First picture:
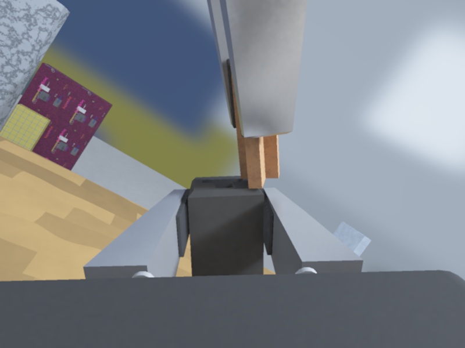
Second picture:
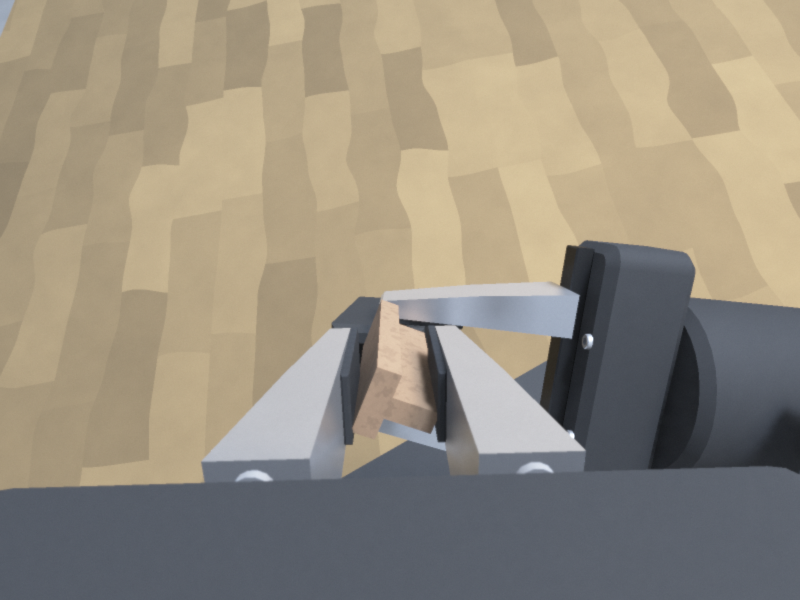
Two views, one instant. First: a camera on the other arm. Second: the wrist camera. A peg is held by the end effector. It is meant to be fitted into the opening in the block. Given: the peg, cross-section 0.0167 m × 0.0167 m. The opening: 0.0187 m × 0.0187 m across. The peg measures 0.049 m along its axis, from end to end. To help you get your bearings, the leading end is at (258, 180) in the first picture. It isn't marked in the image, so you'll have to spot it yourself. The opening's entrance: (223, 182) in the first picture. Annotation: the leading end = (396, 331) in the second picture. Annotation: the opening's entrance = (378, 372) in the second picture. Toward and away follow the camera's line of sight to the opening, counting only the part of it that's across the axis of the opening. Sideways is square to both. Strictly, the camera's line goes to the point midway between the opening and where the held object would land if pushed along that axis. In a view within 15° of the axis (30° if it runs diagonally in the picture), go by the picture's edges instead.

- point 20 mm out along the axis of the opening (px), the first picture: (222, 137)
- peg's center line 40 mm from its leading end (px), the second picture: (399, 392)
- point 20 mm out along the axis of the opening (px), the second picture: (367, 396)
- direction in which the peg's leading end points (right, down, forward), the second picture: [-0.02, -0.29, 0.96]
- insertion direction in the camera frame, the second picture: [0.11, -0.20, 0.97]
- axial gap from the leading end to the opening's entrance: 1.6 mm
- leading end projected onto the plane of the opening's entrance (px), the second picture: (397, 330)
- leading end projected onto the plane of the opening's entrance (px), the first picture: (258, 184)
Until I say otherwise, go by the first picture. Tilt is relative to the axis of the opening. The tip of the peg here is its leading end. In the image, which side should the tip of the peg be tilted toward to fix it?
Left
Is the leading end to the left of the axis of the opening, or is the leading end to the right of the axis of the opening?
right
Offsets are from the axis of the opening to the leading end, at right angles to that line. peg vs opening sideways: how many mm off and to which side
15.4 mm, right
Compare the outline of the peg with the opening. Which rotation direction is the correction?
Counterclockwise
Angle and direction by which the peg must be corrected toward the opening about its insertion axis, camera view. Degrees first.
20° counterclockwise
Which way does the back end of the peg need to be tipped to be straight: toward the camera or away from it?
The back end needs to be tipped away from the camera.
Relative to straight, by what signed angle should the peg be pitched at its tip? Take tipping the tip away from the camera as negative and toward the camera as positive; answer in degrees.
+8°
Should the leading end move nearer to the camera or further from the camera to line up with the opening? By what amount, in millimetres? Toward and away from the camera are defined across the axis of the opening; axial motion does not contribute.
further, 4.0 mm
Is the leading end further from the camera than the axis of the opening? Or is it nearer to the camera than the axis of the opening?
nearer
